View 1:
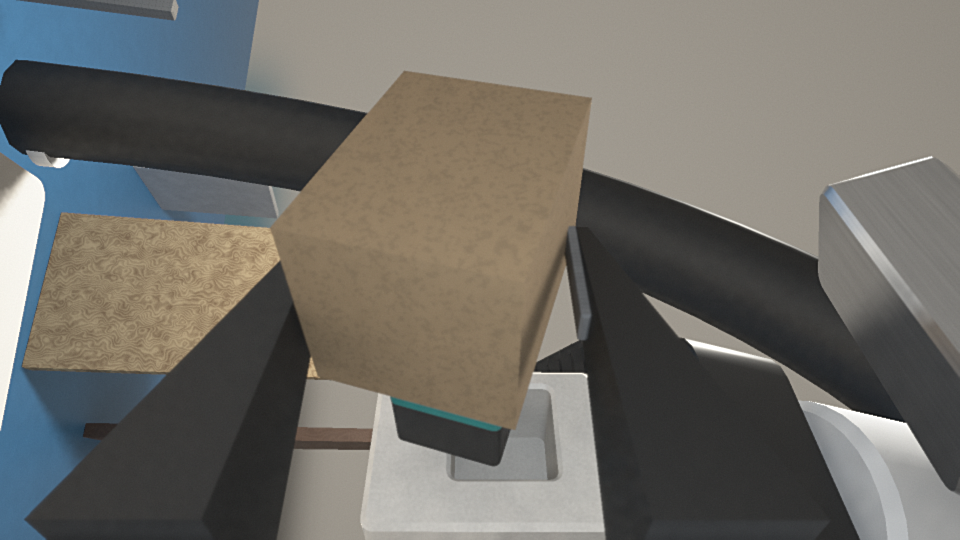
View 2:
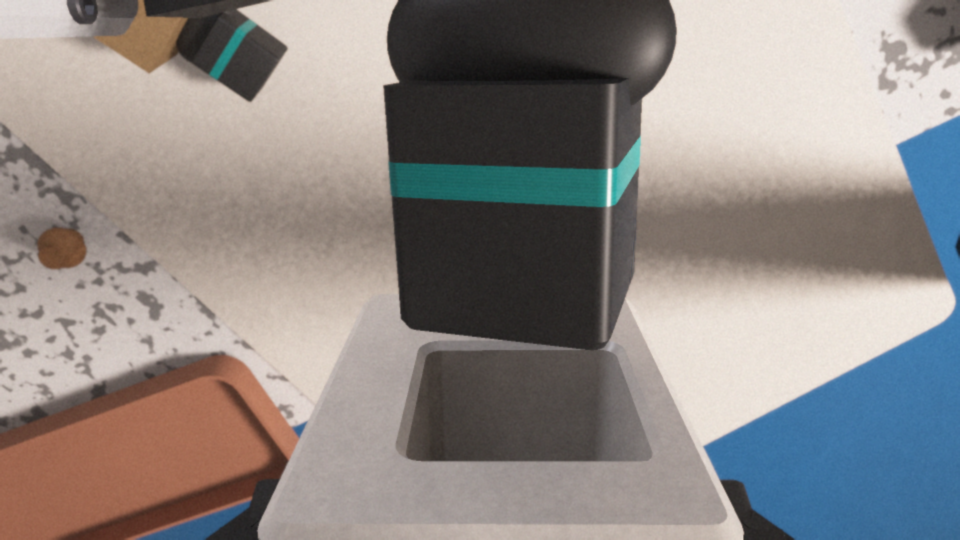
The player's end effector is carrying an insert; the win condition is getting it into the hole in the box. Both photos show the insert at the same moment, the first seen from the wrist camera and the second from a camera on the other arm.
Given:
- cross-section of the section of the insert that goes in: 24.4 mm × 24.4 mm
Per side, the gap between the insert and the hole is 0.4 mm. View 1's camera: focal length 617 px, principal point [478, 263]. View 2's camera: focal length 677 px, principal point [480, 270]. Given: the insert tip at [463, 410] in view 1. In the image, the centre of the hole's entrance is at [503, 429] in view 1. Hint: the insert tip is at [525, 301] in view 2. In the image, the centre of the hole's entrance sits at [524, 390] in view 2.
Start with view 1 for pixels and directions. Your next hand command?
Turn the insert 17° anticlockwise, as seen from its rear end. Shift the insert 9.6 mm to the right. Then guide it straight in.
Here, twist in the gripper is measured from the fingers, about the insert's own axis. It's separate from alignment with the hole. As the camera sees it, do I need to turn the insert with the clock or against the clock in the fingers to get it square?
against
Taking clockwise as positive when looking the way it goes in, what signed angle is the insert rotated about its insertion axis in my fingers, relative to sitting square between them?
17°
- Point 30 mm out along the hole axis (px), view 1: [507, 351]
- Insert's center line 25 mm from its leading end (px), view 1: [460, 344]
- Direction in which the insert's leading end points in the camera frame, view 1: [0.01, 0.72, 0.69]
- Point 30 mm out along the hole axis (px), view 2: [526, 130]
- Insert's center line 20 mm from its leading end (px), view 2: [524, 142]
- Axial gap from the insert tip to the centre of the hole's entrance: 7.2 mm
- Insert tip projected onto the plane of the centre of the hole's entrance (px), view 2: [525, 353]
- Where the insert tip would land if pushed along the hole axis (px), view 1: [464, 427]
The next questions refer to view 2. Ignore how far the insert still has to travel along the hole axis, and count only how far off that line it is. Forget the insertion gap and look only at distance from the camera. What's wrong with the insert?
Too far from the camera.
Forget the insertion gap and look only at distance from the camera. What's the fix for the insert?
Move it toward the camera.
